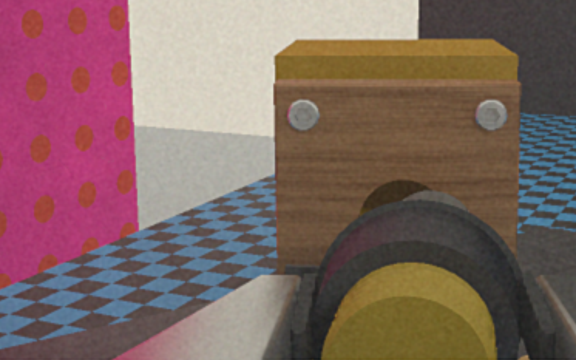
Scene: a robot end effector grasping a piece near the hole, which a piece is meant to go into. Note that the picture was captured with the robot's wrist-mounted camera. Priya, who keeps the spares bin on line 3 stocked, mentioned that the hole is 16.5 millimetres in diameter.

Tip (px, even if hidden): [431, 229]
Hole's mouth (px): [403, 223]
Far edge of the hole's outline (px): [407, 266]
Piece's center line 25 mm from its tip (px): [424, 276]
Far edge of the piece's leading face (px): [435, 264]
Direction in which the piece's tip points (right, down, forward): [0.10, -0.15, 0.98]
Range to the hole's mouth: 16.2 cm
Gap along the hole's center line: 2.1 mm
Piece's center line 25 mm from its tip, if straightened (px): [439, 277]
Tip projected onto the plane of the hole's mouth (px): [431, 226]
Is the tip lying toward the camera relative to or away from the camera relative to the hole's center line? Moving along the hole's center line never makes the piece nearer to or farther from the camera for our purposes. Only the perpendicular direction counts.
Away
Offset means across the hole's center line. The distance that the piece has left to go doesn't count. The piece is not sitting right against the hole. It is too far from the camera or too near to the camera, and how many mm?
Too far from the camera, by 1.2 mm.
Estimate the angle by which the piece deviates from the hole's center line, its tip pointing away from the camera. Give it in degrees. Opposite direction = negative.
1
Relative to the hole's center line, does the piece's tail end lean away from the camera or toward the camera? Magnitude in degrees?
1° toward
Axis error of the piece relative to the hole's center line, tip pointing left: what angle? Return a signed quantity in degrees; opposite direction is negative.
-5
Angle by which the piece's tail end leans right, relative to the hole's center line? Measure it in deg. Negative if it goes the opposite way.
-5
